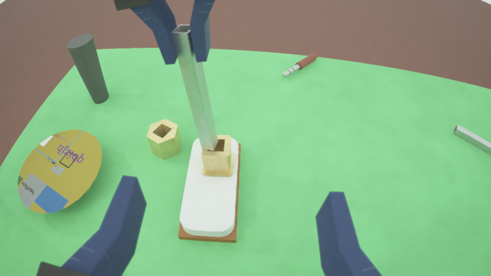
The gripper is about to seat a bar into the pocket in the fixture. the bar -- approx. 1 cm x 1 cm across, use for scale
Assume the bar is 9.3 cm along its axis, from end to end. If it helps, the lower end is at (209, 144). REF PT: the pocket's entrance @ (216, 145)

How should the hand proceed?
Tilt the bar's tail end 4° to the right, pivoting on its lower end. Twist it 16° anticlockwise, as seen from its tail end. Shift the bar 0.47 cm to the right and 0.09 cm toward the viewer. Then guide it straight in.
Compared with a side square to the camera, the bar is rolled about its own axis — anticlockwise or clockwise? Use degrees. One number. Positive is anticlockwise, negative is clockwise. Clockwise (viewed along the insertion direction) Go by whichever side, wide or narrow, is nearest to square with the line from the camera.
-33
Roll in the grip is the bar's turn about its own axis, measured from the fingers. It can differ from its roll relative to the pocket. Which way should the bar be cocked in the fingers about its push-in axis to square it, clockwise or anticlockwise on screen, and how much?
anticlockwise, 16°
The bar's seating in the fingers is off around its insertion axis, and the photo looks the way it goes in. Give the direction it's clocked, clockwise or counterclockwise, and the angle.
clockwise, 16°
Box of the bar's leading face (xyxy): [201, 138, 218, 150]
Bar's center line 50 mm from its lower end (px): (197, 91)
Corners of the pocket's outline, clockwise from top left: (209, 138), (225, 139), (223, 151), (207, 151)
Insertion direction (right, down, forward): [-0.01, 0.66, 0.75]
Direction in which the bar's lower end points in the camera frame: [0.07, 0.66, 0.74]
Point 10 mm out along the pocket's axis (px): (215, 136)
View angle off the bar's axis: 42°
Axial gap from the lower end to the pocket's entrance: 0.06 cm
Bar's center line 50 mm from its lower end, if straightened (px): (203, 91)
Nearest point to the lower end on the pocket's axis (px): (216, 144)
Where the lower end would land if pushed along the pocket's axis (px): (210, 144)
